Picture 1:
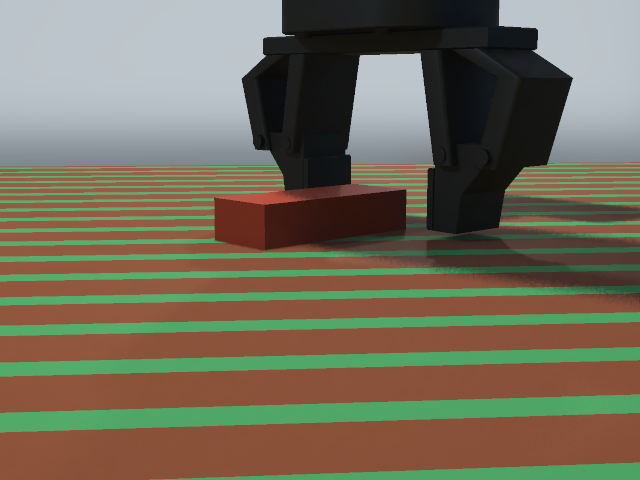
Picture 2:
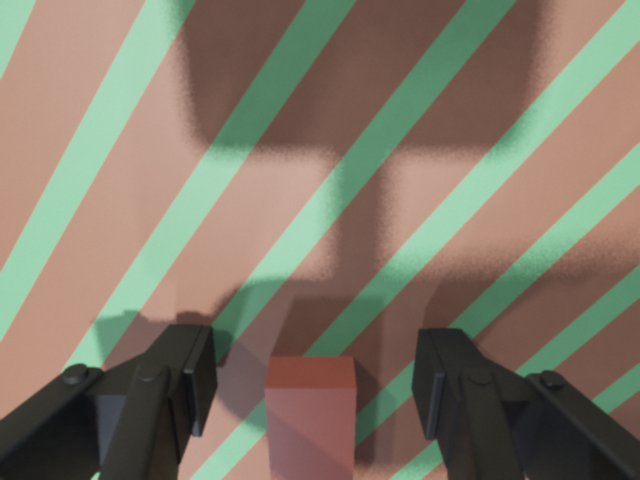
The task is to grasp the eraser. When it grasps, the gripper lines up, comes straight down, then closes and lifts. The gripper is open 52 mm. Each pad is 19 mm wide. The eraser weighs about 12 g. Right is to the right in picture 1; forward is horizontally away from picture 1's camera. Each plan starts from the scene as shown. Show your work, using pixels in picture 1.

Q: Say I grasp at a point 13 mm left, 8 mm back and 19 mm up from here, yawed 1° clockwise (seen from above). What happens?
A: Open fingertips: [292, 155] and [406, 165]
Their height above the table: 21 mm
Way in: clear.
Between the pads: nothing. They close 9 mm short of it.
Answer: The fingers miss it, and close on air.

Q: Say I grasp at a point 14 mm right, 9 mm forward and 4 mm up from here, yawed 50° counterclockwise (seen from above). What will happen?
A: Open fingertips: [346, 200] and [507, 199]
Their height above the table: 7 mm
Way in: a finger hits the eraser at [345, 186].
Answer: A finger hits the eraser on the way in.

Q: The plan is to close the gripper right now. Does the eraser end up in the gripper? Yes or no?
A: Open fingertips: [330, 209] and [448, 226]
Their height above the table: 2 mm
Way in: clear.
The fingers overlap it by 10 mm from their tips.
Width at the pads: 21 mm
Once gripped, the pads press on it head-on.
Weight: about 12 g
Center of mass: [313, 213], 25 mm horizontally from the middle of where it's gripped
The pads can hold that.
Answer: Yes
